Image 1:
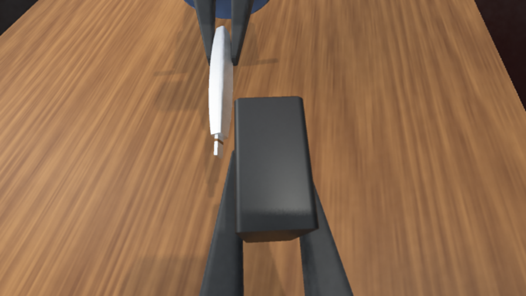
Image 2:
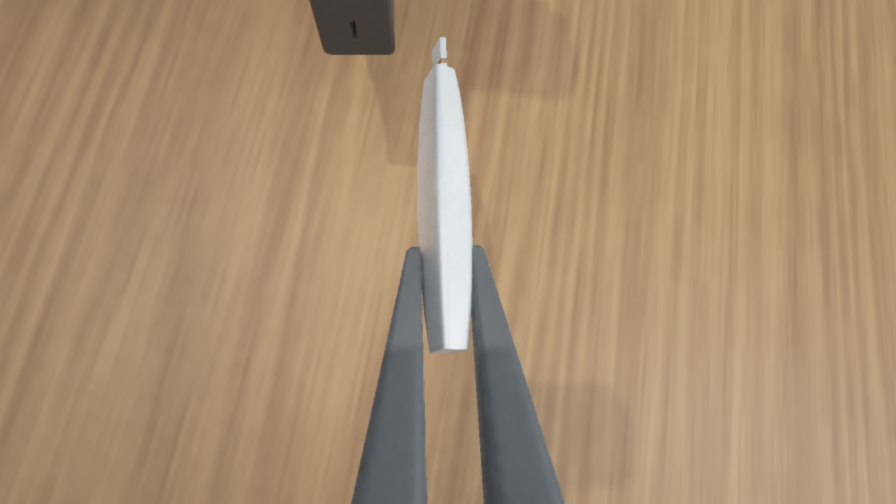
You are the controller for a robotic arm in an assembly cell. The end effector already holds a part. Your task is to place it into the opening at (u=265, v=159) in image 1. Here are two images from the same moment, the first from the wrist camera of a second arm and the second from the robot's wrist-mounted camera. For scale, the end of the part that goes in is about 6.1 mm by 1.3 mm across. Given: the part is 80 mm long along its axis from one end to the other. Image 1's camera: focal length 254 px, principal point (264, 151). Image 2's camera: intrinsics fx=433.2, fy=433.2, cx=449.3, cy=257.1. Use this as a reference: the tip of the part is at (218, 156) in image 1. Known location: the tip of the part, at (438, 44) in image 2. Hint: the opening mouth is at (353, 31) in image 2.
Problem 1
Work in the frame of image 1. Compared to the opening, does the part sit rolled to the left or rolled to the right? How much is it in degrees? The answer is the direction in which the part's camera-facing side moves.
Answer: Left, 25°
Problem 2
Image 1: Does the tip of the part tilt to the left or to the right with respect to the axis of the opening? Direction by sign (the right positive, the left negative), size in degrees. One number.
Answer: -1
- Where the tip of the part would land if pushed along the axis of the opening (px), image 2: (437, 36)
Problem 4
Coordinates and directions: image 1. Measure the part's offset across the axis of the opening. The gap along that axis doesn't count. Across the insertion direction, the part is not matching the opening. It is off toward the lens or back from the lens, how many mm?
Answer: Back from the lens, 3 mm.
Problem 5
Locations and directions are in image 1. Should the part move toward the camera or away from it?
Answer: toward
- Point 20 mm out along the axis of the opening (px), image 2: (351, 92)
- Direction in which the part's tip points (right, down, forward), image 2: [-0.03, -0.94, 0.33]
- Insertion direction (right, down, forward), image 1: [0.05, 0.93, -0.37]
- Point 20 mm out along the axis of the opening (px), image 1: (263, 121)
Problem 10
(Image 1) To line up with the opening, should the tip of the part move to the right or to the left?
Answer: Right
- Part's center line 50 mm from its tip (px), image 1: (221, 72)
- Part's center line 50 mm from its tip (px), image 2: (443, 216)
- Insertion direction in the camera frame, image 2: [-0.05, -0.94, 0.35]
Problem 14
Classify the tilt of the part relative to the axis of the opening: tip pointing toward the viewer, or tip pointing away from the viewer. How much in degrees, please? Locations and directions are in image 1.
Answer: Toward, 1°
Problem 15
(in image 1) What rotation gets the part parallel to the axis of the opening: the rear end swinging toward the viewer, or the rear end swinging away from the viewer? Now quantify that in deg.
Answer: Toward, 1°
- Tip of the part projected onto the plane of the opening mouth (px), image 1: (218, 162)
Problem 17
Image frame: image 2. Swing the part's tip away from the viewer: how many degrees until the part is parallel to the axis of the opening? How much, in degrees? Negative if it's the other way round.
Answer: +1
